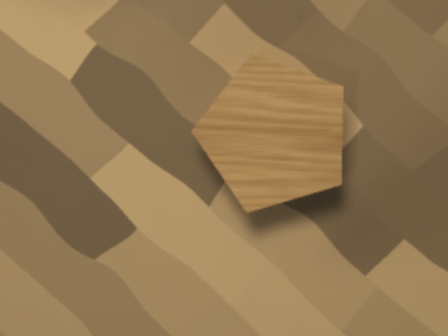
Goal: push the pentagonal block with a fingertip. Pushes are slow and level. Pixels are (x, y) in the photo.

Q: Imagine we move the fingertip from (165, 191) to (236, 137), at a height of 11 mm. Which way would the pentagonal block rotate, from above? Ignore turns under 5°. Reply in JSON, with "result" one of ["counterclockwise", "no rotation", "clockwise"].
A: {"result": "clockwise"}
